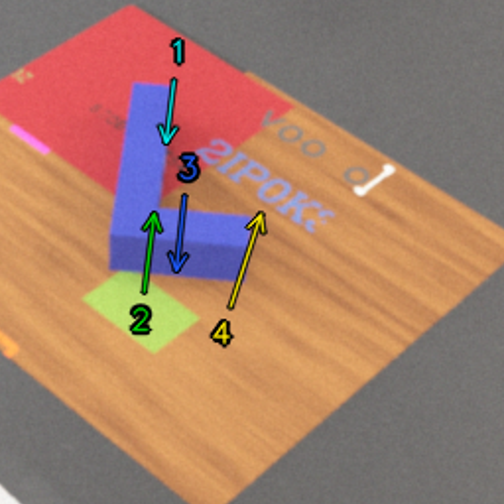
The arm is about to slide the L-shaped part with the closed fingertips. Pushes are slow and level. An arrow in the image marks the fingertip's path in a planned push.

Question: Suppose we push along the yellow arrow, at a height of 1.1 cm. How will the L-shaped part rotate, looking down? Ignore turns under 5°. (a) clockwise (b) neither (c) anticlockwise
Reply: c
